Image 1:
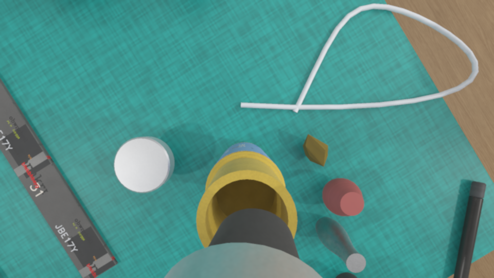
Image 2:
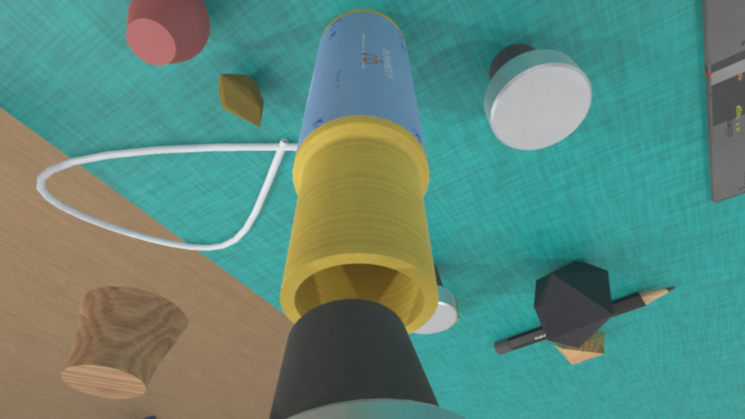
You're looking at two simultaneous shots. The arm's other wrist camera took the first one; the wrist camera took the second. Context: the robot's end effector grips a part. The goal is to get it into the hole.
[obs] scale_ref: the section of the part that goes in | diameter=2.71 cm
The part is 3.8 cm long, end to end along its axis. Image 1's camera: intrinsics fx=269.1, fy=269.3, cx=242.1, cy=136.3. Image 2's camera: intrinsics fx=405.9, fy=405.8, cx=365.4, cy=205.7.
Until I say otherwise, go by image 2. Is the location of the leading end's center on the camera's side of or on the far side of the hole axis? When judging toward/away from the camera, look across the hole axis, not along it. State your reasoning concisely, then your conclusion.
Image 2: leading end at [347, 344], hole at [359, 304]
Image 1: leading end at [254, 243], hole at [246, 220]
Let g be the gap along the axis, d the offset away from image 2's camera, and s the offset to the right in image 2
s ≈ -2.1 mm
In image 2 it looks 7.4 mm out along the axis: 0.83 g + 0.55 d + 0.01 s = 7.4
In image 1 it looks 6.4 mm out along the axis: 0.33 g - 0.94 d - 0.07 s = 6.4
Solving: g = 10.8 mm, d = -2.9 mm
Answer: Camera's side
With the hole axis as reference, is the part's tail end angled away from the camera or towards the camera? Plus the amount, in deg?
14° towards
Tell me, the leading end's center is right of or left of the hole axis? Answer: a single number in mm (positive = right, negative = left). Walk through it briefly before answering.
Leading end at [347, 344], hole at [359, 304]
Gap along the axis ≈ 10.8 mm
Pushed straight in, it lands at [349, 296]
Its miss has a component of 10.1 px left
Scale that way ≈ 4.75 px/mm
Offset = 10.1 / 4.75 = 2.1 mm
Answer: -2.1
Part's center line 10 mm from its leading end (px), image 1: [251, 268]
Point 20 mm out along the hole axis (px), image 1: [248, 247]
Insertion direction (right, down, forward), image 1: [0.00, -0.03, 1.00]
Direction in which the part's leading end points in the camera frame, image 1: [0.11, -0.26, 0.96]
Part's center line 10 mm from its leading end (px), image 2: [351, 391]
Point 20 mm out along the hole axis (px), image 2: [358, 401]
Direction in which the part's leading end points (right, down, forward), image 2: [-0.11, -0.49, 0.87]
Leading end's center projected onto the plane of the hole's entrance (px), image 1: [252, 229]
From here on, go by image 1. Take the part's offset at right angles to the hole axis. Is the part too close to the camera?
No.
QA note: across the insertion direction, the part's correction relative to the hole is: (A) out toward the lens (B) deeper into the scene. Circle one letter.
A
